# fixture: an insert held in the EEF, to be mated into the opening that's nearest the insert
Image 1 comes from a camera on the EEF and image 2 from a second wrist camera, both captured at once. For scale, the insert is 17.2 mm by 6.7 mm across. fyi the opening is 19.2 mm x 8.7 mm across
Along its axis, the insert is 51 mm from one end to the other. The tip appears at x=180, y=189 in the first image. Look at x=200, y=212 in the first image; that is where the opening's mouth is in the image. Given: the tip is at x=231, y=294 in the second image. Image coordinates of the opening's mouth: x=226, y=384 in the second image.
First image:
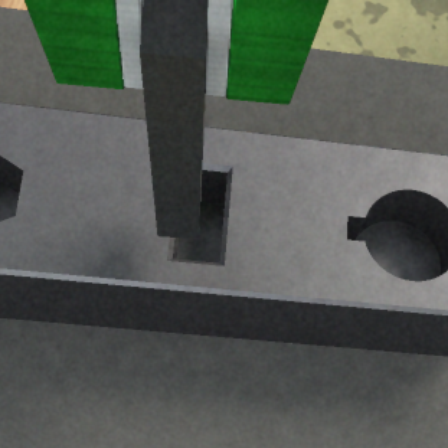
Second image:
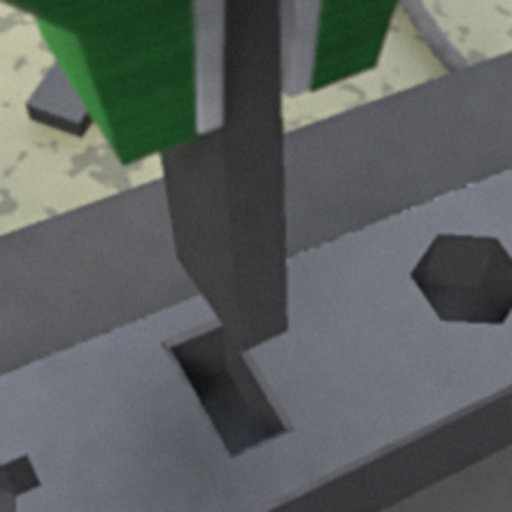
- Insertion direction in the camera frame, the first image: [-0.14, 0.31, 0.94]
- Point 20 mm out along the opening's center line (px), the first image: x=202, y=155

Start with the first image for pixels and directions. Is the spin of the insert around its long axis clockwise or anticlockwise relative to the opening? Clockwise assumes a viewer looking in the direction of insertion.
Anticlockwise
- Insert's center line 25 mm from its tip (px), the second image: x=217, y=152
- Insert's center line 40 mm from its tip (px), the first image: x=178, y=46
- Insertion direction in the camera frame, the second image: [-0.11, 0.43, 0.90]
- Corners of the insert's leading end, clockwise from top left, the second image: x=177, y=259, x=222, y=239, x=288, y=331, x=241, y=353
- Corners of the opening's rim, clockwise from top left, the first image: x=182, y=164, x=227, y=170, x=219, y=261, x=172, y=256
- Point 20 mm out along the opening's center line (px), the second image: x=222, y=306
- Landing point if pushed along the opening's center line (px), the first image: x=181, y=229
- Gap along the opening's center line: 15 mm

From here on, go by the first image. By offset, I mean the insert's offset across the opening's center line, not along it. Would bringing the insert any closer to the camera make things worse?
Yes

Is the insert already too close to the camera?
Yes
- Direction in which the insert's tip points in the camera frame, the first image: [-0.15, 0.24, 0.96]
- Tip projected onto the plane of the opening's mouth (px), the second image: x=234, y=354

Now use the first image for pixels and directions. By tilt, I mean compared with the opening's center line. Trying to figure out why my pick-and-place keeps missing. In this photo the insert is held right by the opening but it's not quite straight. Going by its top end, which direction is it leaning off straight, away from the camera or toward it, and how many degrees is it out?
Toward the camera, 4.1°

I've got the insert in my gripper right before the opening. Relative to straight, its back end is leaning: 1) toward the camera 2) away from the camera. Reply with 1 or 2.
1
